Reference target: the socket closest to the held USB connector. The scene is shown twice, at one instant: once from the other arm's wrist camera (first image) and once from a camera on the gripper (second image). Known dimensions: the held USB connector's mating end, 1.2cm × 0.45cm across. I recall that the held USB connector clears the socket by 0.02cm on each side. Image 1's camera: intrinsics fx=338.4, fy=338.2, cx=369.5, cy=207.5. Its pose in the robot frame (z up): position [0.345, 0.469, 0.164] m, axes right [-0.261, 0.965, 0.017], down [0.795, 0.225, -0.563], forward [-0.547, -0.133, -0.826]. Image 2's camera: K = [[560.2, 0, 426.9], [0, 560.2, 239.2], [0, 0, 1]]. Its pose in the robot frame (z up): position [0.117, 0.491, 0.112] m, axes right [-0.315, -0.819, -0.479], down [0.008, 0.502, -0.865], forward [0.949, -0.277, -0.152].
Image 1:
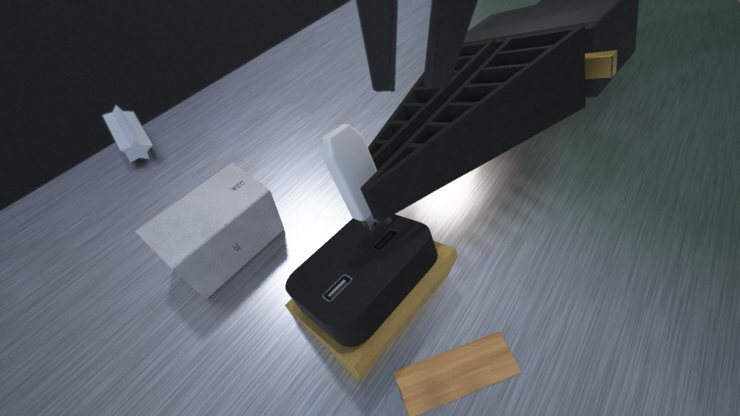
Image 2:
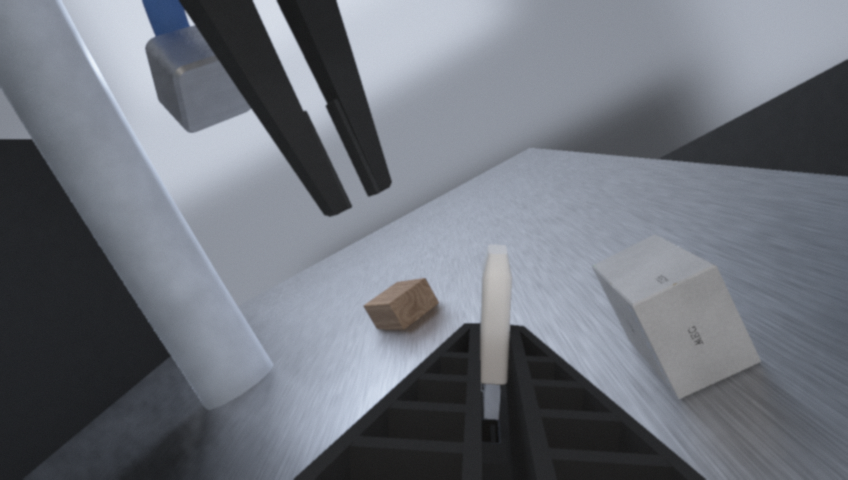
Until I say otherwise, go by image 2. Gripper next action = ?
It's lined up and straight, so guide it straight in.
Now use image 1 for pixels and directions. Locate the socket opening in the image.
(385, 239)
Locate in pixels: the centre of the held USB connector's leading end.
(380, 228)
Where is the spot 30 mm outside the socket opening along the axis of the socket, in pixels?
(361, 187)
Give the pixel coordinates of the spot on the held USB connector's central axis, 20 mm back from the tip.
(363, 193)
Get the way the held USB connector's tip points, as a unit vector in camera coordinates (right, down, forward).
[0.35, 0.77, 0.54]
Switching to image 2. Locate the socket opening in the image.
(490, 430)
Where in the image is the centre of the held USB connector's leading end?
(490, 408)
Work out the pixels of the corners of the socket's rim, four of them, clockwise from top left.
(481, 419), (497, 420), (499, 443), (481, 442)
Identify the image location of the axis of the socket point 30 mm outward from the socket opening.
(493, 337)
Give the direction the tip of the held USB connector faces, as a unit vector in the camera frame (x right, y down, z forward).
[-0.01, 0.97, 0.22]
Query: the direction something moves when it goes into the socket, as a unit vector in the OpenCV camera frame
[-0.01, 0.97, 0.22]
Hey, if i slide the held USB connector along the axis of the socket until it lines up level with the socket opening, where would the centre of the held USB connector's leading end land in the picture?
(490, 430)
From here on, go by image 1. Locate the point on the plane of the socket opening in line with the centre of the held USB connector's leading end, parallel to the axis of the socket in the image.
(385, 240)
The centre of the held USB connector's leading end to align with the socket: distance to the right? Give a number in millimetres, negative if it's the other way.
0
